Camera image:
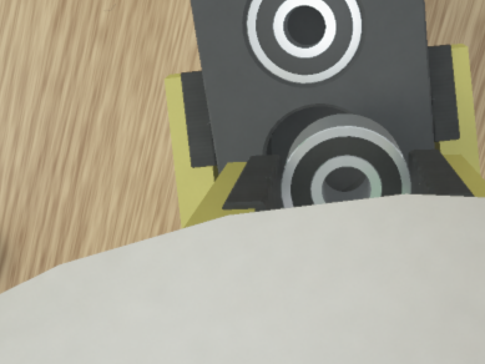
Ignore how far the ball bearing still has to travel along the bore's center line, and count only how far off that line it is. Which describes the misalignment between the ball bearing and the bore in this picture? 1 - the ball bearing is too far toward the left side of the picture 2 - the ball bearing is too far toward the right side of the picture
2

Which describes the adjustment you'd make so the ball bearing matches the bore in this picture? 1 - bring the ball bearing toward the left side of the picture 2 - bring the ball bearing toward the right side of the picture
1

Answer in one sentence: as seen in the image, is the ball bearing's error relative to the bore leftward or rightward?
Its error is rightward.

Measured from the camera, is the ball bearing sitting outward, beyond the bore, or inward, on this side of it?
Inward

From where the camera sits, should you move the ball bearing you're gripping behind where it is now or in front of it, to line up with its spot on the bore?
Behind

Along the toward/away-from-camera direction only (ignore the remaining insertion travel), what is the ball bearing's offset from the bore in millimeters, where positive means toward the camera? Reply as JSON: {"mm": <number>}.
{"mm": 0.8}
